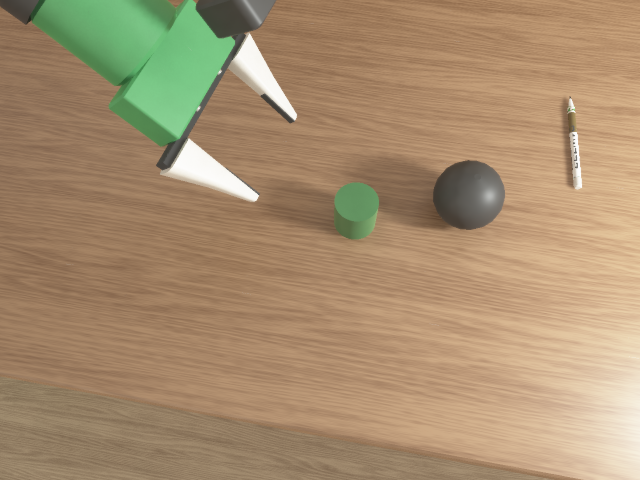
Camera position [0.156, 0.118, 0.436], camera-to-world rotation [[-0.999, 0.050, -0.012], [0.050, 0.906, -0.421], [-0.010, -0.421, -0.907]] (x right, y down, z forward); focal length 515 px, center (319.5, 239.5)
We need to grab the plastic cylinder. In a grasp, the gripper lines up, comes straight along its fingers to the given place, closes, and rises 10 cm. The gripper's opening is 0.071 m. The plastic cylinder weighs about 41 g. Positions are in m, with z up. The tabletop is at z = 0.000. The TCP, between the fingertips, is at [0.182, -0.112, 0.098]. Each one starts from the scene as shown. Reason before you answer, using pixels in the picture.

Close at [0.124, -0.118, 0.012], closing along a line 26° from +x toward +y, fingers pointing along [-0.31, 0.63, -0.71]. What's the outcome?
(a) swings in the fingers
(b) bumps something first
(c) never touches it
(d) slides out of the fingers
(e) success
Open fingertips: [313, 217] and [378, 185]
Their height above the table: 0.012 m
Way in: clear.
The fingers overlap it by 0.007 m from their tips.
They meet a corner or a slope.
That's too steep for friction to hold.
Answer: d

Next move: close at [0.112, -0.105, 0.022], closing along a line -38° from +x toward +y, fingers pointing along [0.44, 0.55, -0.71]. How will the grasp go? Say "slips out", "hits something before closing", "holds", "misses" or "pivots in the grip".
Open fingertips: [327, 187] and [392, 227]
Their height above the table: 0.022 m
Way in: clear.
The fingers overlap it by 0.021 m from their tips.
Width at the pads: 0.038 m
Once gripped, the pads press on it about 10° from head-on.
Weight: about 41 g
Center of mass: [355, 211]
The pads can hold that.
Answer: holds

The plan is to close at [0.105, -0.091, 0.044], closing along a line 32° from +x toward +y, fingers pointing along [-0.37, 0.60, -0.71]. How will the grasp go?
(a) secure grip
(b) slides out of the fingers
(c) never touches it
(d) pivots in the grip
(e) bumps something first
Open fingertips: [338, 230] and [404, 189]
Their height above the table: 0.044 m
Way in: clear.
Between the pads: nothing. They close 0.006 m to the side of it.
Answer: c

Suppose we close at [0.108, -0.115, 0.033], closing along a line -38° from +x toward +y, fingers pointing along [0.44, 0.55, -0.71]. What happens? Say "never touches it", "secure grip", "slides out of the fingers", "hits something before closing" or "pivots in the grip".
Open fingertips: [332, 171] and [398, 211]
Their height above the table: 0.033 m
Way in: clear.
The fingers overlap it by 0.006 m from their tips.
They meet a corner or a slope.
That's too steep for friction to hold.
Answer: slides out of the fingers

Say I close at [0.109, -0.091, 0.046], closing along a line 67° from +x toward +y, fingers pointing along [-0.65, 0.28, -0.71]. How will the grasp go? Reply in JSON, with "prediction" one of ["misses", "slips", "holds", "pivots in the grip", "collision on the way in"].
Open fingertips: [353, 243] and [379, 175]
Their height above the table: 0.046 m
Way in: clear.
Between the pads: nothing. They close 0.010 m to the side of it.
Answer: {"prediction": "misses"}

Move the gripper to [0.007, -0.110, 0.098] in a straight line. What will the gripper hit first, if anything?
Path of the gripper's tip: [275, 157] to [499, 148]
Height above the table: 0.098 m to 0.098 m
Nothing is in the way.
Answer: Nothing

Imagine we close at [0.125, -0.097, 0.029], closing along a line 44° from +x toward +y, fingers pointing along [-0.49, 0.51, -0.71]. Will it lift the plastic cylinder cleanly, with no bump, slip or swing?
Open fingertips: [320, 238] and [373, 187]
Their height above the table: 0.029 m
Way in: clear.
The fingers overlap it by 0.015 m from their tips.
Width at the pads: 0.038 m
Once gripped, the pads press on it head-on.
Weight: about 41 g
Center of mass: [355, 211]
The pads can hold that.
Answer: Yes.
